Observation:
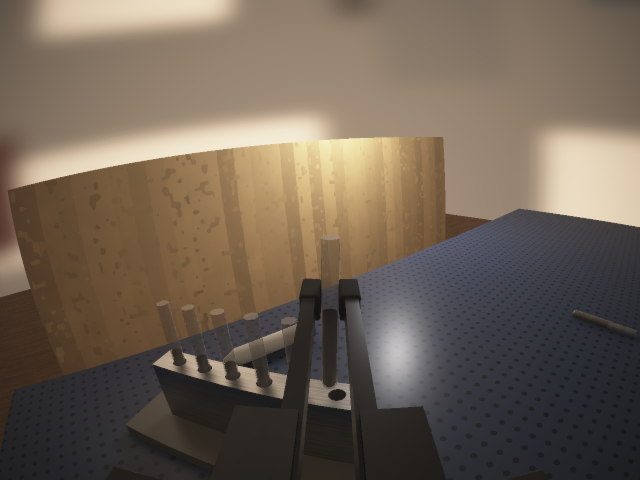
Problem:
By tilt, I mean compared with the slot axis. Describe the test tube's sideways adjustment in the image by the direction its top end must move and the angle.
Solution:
Left, 5°
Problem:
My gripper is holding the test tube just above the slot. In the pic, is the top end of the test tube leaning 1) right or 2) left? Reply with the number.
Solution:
1
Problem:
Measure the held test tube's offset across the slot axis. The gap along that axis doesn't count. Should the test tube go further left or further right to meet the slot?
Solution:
right
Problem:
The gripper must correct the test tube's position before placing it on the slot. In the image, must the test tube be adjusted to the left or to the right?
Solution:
To the right
